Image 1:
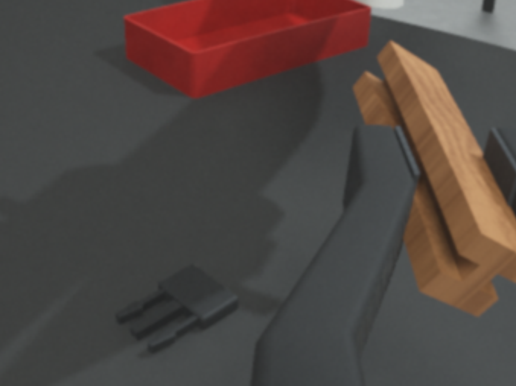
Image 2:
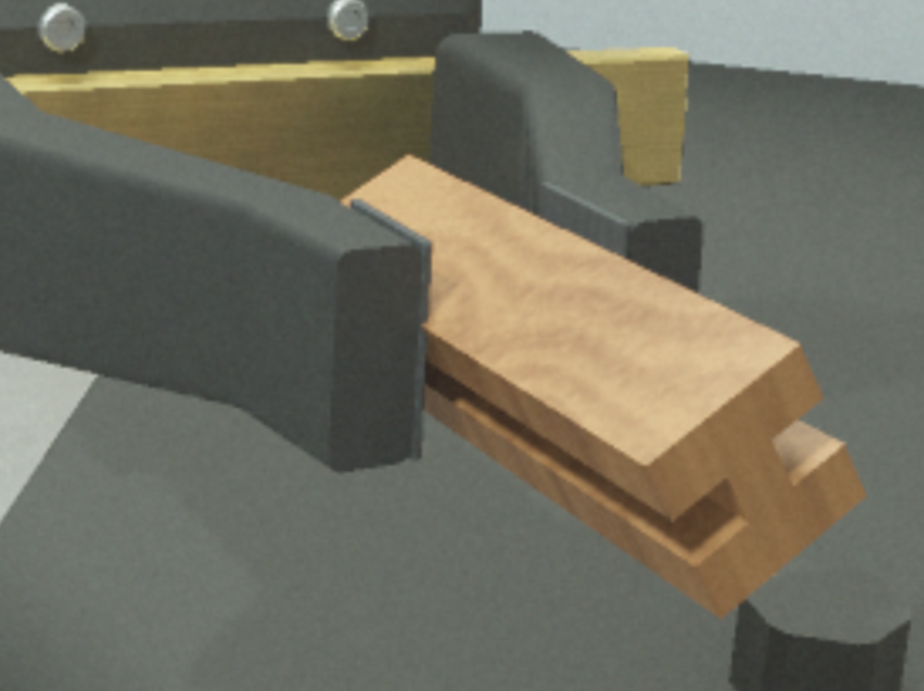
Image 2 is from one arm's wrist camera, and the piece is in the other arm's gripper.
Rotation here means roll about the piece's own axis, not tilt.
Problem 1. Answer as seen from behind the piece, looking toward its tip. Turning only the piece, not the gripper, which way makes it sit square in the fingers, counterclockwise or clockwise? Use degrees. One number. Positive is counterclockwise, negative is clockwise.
30

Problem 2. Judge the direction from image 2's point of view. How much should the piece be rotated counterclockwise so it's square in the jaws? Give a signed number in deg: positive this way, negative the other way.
-30
